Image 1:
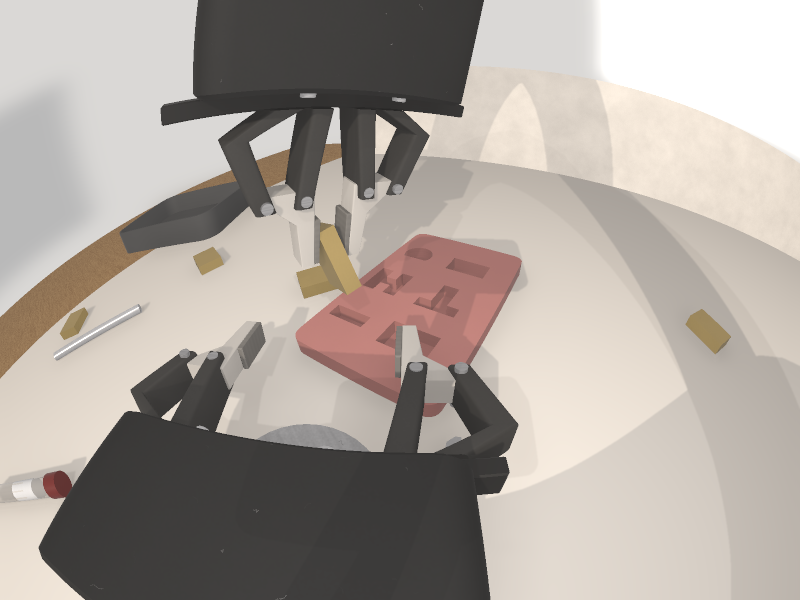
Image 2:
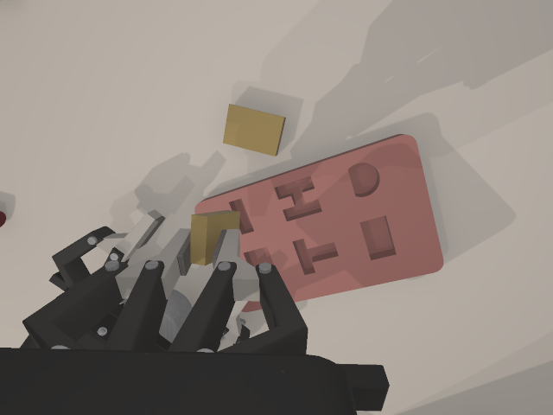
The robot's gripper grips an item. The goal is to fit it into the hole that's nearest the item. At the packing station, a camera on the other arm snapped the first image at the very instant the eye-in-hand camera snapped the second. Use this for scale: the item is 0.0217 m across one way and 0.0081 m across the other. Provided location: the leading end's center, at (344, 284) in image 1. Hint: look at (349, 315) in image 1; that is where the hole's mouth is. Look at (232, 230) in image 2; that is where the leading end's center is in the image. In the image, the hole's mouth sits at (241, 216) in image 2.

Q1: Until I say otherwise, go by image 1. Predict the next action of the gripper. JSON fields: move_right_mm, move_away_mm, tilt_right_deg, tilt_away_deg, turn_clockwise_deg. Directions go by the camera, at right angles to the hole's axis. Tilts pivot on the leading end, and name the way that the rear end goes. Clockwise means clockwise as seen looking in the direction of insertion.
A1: {"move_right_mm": -0.7, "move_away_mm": 0.7, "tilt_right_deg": 15, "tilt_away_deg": -8, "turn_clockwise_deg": -21}
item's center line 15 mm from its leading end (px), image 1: (332, 258)
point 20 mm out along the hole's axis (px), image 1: (343, 283)
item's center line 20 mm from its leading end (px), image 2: (212, 236)
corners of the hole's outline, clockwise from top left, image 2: (228, 202), (241, 198), (254, 231), (241, 234)
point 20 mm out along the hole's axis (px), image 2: (231, 228)
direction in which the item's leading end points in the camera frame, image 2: [0.32, -0.06, 0.94]
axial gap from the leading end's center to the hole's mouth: 19.8 mm
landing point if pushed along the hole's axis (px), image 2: (242, 218)
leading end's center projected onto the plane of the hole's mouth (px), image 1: (350, 316)
